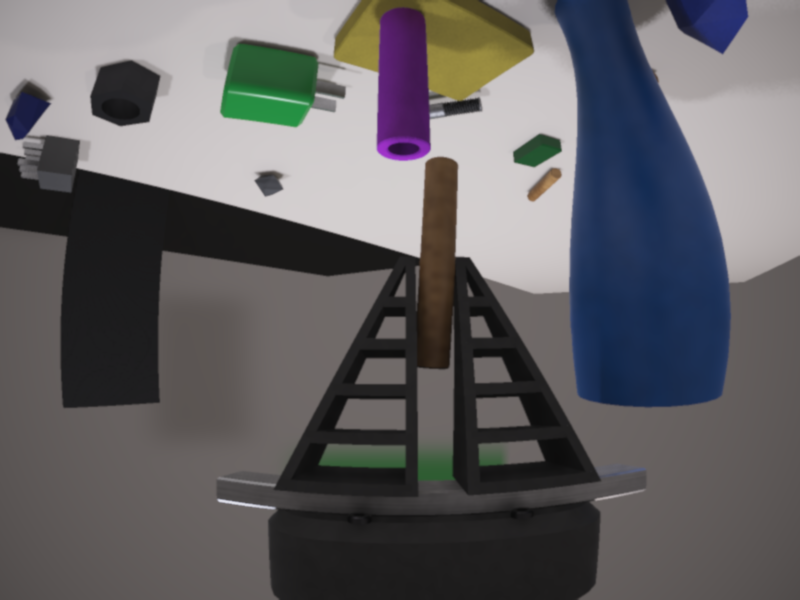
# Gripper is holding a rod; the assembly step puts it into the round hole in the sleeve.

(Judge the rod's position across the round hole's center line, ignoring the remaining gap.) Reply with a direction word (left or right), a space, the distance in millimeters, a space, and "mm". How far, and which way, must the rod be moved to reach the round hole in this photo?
left 11 mm
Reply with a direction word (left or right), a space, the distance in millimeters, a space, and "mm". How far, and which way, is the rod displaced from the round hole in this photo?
right 11 mm
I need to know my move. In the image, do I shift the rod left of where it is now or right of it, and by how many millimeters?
Left of it, 11 mm
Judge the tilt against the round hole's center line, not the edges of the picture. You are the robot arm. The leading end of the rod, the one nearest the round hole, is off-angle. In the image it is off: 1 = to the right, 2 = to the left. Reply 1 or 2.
1
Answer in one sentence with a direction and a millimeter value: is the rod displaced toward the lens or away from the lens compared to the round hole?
It is displaced 8 mm toward the lens.
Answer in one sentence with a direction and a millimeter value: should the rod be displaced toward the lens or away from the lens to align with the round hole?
It should be displaced 8 mm away from the lens.
